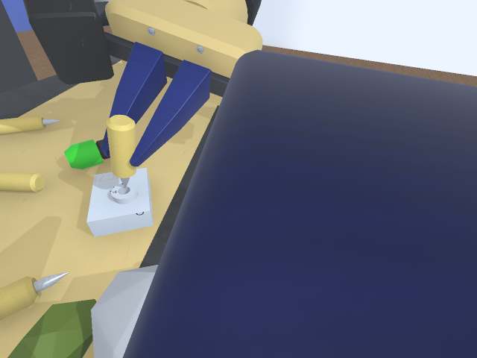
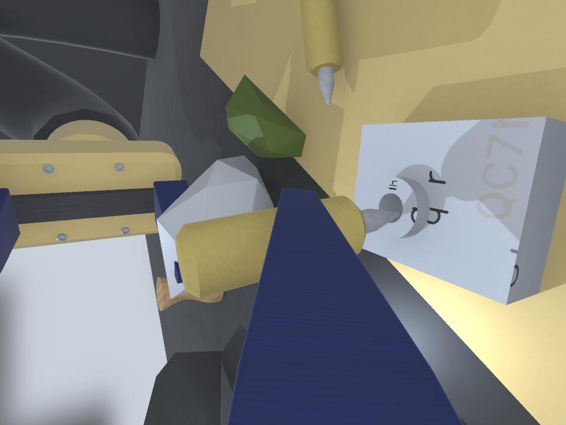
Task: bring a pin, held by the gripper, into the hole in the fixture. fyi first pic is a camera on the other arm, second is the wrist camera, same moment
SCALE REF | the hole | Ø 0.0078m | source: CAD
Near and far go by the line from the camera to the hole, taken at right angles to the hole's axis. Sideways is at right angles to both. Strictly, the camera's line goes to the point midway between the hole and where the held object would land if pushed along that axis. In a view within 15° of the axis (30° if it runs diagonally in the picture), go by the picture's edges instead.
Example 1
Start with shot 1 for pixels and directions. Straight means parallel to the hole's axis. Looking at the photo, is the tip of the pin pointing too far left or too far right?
It's pointing too far left.
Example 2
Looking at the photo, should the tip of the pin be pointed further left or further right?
It should be pointed further right.
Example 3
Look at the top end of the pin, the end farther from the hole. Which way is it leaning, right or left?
Right
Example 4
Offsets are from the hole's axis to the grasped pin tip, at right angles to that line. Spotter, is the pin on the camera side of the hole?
No
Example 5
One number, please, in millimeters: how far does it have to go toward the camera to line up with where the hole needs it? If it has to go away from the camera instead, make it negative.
+2.7 mm
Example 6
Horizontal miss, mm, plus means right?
1.5 mm
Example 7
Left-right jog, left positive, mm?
1.5 mm
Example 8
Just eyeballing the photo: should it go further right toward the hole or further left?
It should go further left.
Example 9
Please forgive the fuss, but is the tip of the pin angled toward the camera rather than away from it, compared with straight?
No
